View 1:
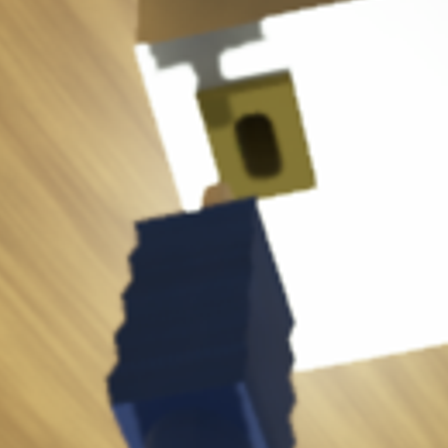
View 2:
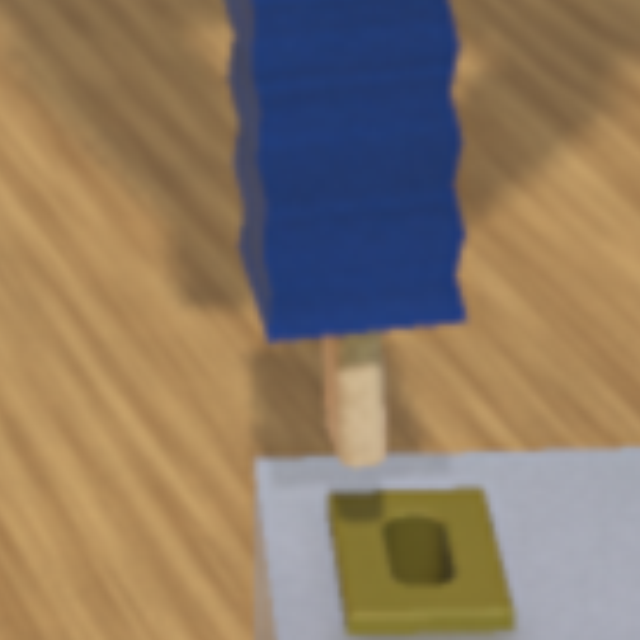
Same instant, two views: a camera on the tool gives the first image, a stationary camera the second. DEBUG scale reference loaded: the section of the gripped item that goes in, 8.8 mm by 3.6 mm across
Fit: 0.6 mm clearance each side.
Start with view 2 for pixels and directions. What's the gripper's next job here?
Tilt the gripped item's back end 3.8 degrees to the right and 4.8 degrees nearer to the camera, pivoting on its tip. Twist it 3.4 degrees clockwise, as seen from its back end. Move the gripped item 0.49 cm to the right and 0.15 cm further from the camera. Then slide it straight in.

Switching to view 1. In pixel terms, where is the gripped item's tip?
[223, 210]

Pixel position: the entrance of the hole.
[258, 147]

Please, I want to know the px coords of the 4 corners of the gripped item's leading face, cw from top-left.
[199, 185], [227, 179], [246, 235], [219, 241]

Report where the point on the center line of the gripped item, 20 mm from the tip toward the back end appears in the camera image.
[214, 313]

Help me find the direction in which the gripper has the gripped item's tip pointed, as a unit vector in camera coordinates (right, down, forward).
[0.08, -0.51, 0.85]

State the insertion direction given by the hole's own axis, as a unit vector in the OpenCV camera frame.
[0.00, -0.58, 0.82]

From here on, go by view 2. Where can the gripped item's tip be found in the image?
[356, 442]

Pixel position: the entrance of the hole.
[418, 547]

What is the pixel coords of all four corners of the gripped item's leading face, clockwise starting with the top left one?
[325, 420], [370, 416], [388, 464], [342, 468]

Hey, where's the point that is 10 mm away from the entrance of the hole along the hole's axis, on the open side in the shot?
[422, 434]

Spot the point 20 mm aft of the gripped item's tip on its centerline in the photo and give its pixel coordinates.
[344, 188]

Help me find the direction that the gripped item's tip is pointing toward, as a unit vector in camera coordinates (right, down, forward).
[0.07, 0.90, 0.43]

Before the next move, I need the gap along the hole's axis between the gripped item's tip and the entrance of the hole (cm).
1.01

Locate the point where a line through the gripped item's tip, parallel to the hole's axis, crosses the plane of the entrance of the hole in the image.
[353, 556]

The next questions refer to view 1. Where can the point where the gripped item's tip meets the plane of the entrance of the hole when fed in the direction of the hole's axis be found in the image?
[220, 160]

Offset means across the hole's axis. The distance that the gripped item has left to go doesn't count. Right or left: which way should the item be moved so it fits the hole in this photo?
right
